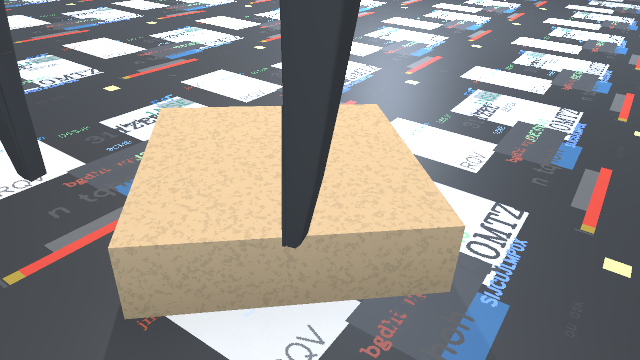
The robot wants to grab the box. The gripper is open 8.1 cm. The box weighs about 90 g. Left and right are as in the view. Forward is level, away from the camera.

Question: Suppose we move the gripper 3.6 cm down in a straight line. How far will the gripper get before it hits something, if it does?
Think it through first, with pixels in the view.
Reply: Path of the gripper's tip: (152, 206) to (168, 300)
Height above the table: 4.3 cm to 0.7 cm
Nothing is in the way.
Answer: All the way
